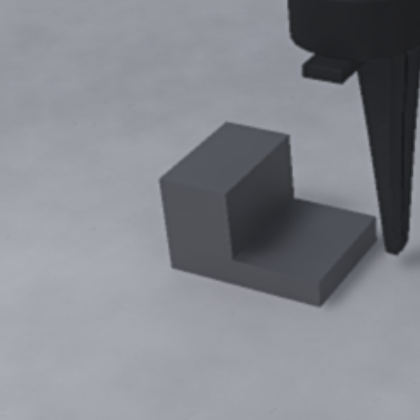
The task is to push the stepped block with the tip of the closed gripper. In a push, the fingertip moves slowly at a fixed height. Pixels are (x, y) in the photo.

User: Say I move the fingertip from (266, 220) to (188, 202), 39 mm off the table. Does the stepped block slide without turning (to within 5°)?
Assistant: No
